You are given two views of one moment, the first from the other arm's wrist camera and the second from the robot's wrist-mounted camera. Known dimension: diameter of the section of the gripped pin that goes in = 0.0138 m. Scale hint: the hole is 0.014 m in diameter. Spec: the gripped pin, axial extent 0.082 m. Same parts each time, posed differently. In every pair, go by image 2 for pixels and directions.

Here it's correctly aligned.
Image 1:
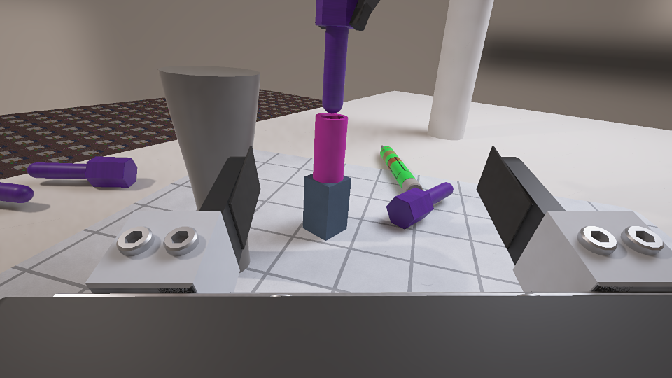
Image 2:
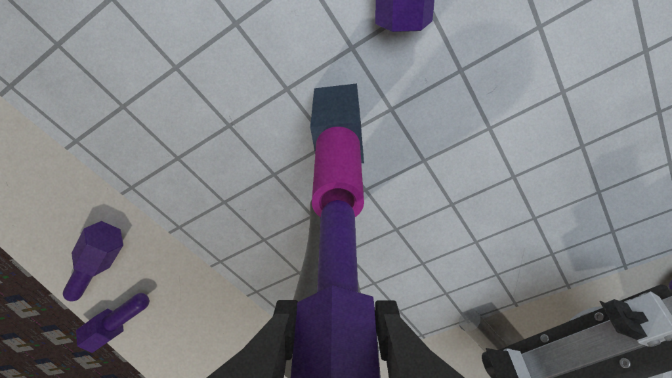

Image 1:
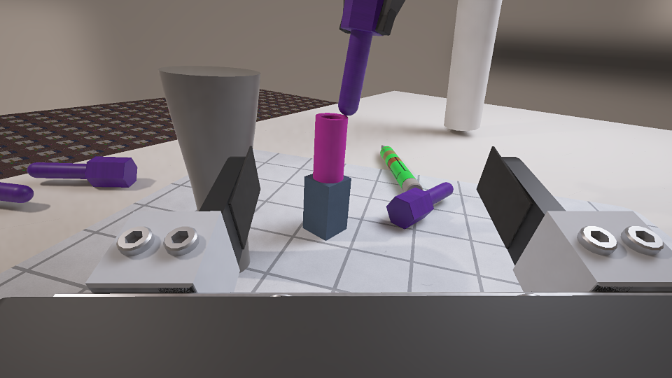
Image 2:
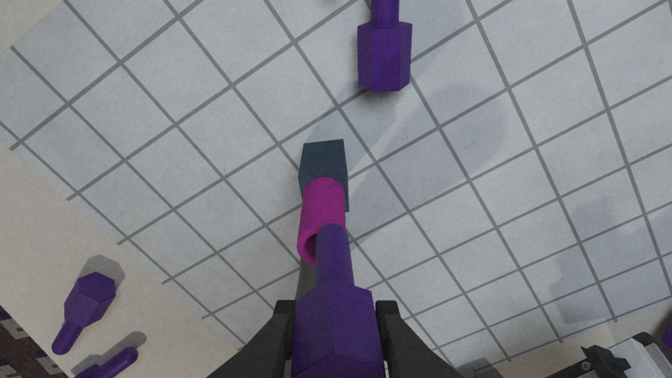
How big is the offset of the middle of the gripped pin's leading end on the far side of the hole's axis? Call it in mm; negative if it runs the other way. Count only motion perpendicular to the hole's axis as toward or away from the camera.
-9.2

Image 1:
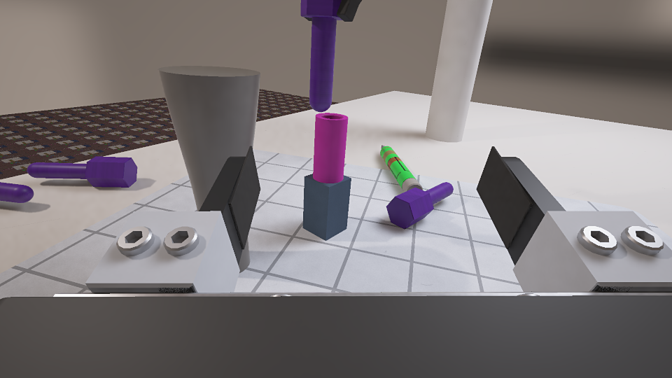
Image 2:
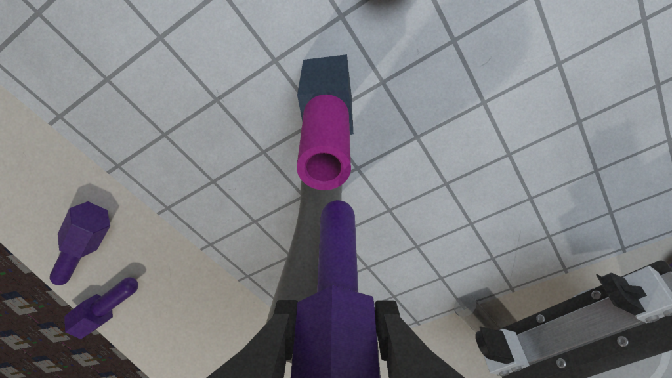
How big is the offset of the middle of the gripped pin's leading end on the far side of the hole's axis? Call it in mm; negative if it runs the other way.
+15.0
